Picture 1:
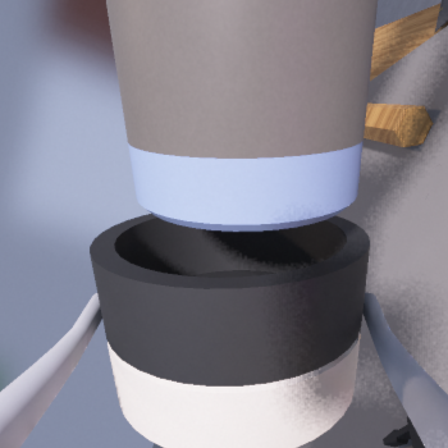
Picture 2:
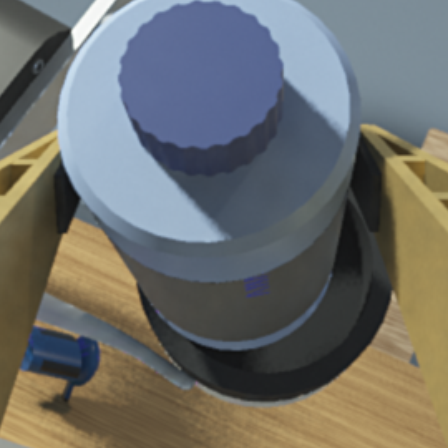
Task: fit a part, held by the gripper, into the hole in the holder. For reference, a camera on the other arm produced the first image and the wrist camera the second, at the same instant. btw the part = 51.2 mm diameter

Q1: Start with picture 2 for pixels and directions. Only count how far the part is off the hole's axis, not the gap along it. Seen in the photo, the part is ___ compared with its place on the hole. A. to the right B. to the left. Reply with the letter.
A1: B
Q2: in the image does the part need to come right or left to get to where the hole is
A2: right
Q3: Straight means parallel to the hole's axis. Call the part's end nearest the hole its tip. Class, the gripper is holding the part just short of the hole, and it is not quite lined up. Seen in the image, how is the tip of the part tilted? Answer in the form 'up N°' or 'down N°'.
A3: down 2°
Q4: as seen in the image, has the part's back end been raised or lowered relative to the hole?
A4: it's been raised.
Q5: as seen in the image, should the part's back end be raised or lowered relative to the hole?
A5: it should be lowered.
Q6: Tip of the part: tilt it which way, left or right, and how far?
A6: 3° to the left
